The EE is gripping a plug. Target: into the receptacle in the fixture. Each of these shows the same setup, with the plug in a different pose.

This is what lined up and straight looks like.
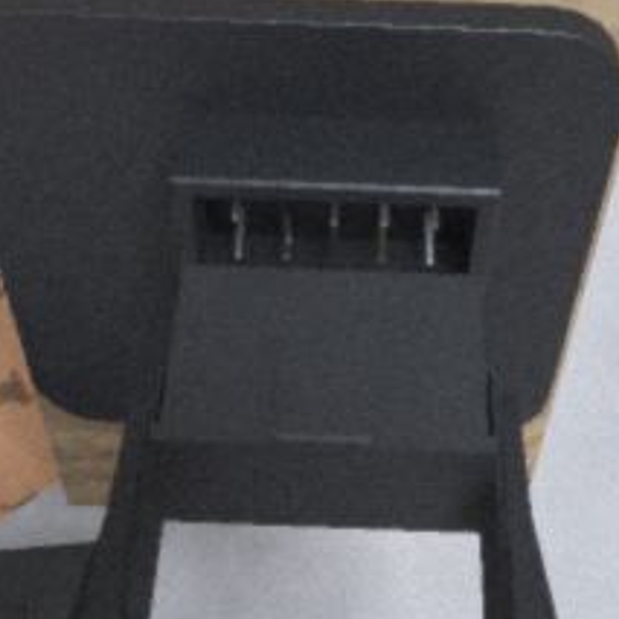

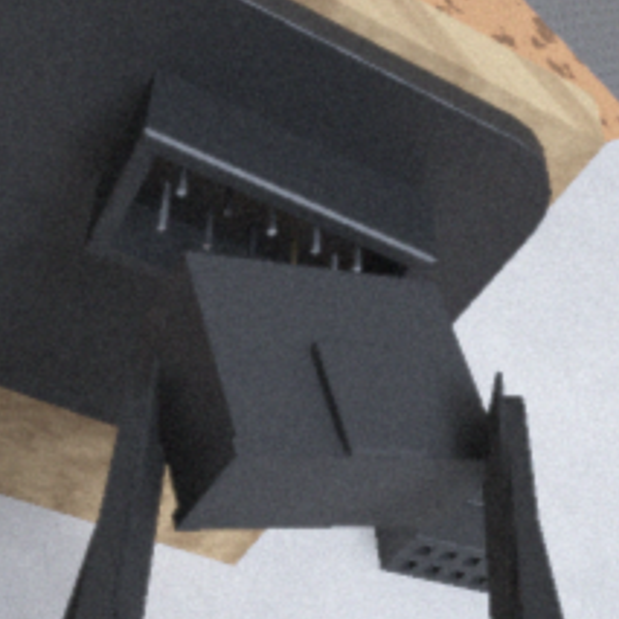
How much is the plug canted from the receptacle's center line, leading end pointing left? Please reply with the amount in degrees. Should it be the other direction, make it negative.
17
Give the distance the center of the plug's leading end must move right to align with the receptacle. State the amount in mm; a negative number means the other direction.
-4
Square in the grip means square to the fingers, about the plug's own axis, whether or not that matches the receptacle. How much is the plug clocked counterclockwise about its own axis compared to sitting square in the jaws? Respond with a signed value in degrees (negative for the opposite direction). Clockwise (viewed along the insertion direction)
-29
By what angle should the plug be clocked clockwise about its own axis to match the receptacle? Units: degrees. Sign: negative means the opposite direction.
1
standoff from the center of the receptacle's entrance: 11 mm

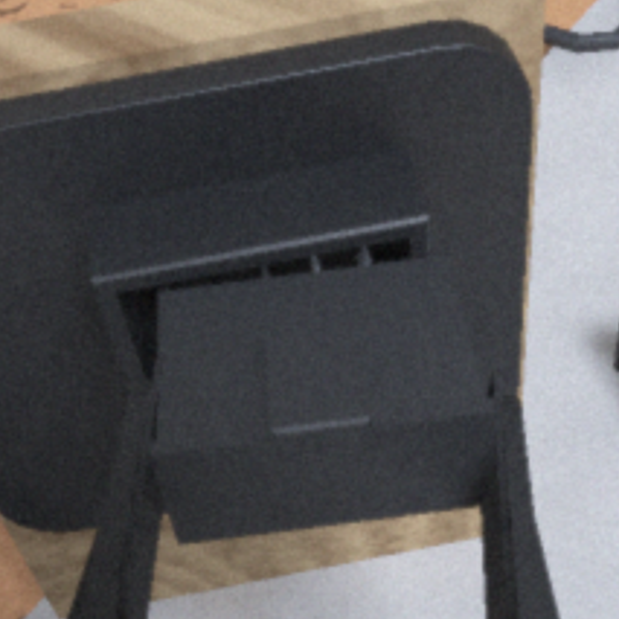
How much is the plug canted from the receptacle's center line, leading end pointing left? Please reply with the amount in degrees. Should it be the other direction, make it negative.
-4
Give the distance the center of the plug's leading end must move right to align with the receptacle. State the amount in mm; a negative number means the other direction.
-4
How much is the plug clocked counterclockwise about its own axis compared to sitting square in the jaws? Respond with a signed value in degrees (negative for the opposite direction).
6
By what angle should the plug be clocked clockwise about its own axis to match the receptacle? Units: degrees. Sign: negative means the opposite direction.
-1
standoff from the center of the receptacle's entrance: 2 mm

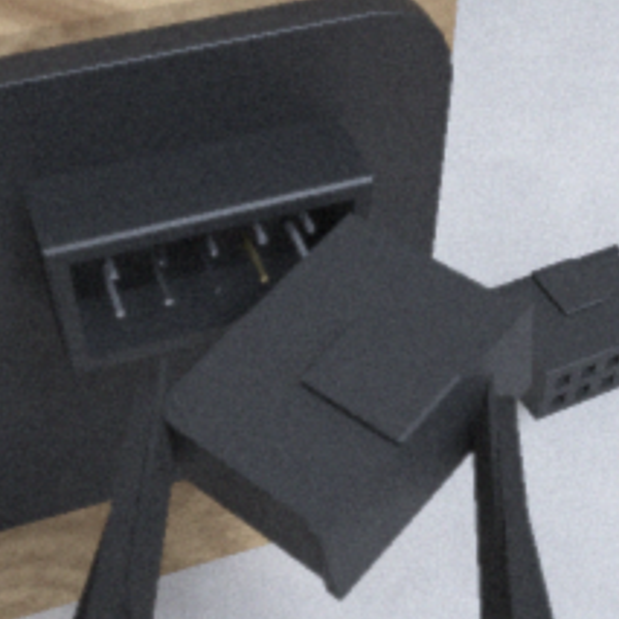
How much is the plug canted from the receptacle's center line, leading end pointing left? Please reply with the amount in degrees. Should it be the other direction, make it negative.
28
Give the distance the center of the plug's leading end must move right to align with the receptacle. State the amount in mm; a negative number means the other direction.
-2
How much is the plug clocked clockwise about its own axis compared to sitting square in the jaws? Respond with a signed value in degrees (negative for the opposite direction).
-14
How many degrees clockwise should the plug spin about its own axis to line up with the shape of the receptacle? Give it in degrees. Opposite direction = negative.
11
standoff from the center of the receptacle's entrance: 10 mm

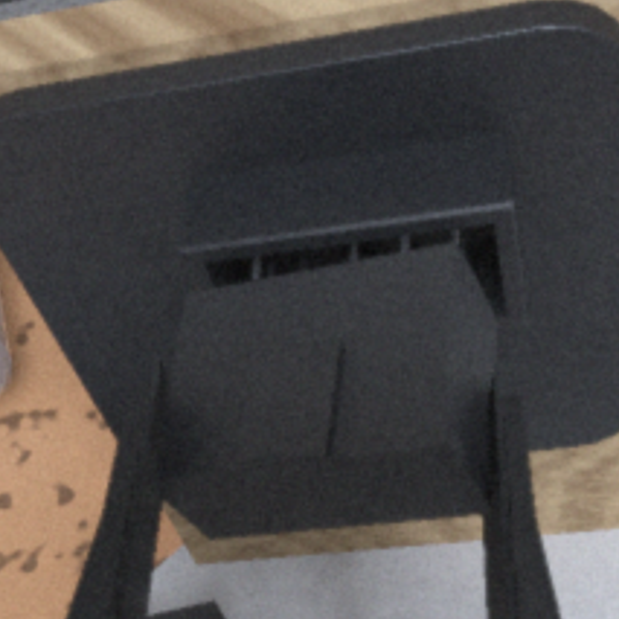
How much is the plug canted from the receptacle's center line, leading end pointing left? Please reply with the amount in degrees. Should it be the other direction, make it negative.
-4
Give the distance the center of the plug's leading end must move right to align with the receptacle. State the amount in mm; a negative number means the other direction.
2
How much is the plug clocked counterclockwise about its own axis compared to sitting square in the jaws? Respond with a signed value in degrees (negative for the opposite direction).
25
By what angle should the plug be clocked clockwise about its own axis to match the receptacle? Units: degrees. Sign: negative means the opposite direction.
11
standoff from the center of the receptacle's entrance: 4 mm

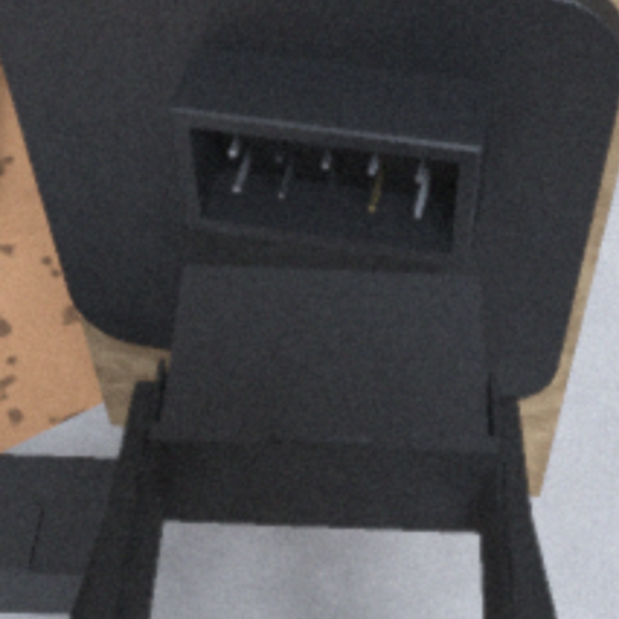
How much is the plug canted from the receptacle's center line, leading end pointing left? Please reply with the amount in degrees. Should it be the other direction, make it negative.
10
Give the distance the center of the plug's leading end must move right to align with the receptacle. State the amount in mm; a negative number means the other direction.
-5
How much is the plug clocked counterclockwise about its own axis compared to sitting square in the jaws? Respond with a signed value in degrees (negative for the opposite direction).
0
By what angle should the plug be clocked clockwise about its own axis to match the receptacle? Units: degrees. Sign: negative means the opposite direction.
-2
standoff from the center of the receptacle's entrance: 19 mm

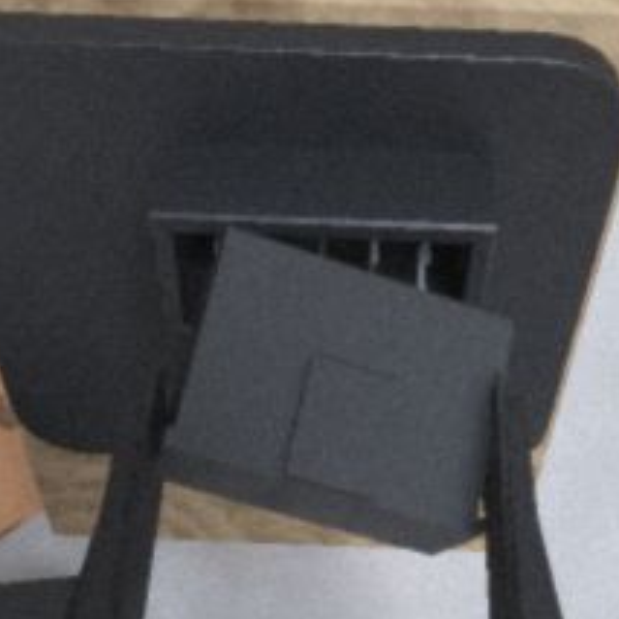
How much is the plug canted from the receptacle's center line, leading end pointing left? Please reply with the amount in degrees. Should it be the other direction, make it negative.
-10
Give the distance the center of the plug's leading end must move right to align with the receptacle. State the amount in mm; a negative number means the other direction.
-4
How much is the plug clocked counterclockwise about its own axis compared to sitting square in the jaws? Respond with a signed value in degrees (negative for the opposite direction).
-16
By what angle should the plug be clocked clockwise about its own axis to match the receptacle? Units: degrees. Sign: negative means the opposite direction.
-17
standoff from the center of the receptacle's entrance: 4 mm

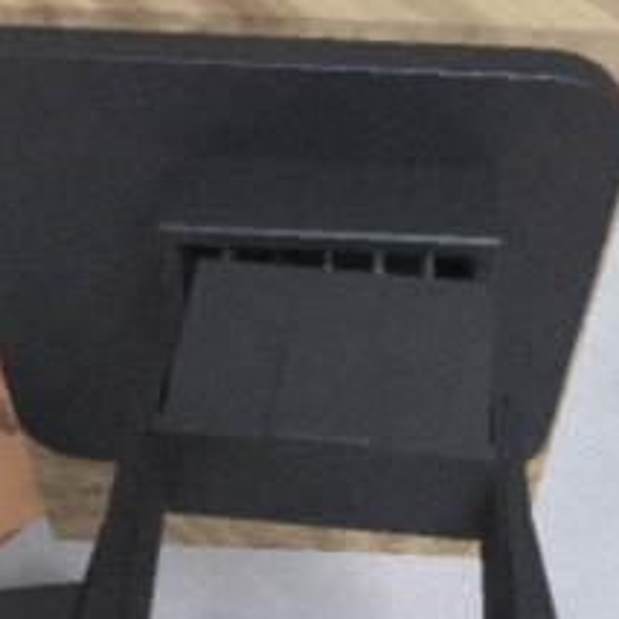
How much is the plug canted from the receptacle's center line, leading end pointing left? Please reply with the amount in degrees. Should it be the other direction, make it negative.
-4
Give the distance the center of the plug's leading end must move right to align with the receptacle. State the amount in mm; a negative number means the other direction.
-2
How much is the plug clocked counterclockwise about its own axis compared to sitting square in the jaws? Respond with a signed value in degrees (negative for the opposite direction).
0
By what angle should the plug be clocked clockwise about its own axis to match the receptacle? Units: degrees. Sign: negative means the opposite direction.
0
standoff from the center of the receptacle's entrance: 2 mm
